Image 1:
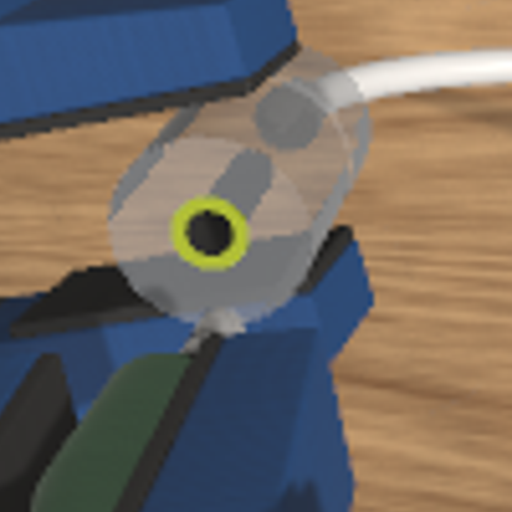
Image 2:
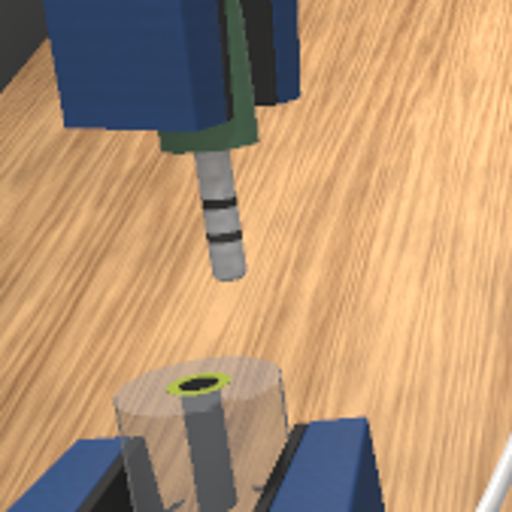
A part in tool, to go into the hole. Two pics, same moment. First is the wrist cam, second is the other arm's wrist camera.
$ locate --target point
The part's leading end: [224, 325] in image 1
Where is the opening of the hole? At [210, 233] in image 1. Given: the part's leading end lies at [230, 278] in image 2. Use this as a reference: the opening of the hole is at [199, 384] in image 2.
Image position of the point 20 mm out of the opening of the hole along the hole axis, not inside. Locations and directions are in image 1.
[133, 344]
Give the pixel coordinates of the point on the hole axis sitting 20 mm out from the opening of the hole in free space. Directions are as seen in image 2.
[169, 196]
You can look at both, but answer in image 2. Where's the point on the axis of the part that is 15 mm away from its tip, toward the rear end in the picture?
[209, 135]
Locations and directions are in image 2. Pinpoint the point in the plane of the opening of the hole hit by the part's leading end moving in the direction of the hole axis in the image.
[244, 372]
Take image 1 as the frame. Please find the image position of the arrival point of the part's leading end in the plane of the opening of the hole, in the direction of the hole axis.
[257, 269]
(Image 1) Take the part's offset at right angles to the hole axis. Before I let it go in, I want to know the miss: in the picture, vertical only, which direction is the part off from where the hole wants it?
Down
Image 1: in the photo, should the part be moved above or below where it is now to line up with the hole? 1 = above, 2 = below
1
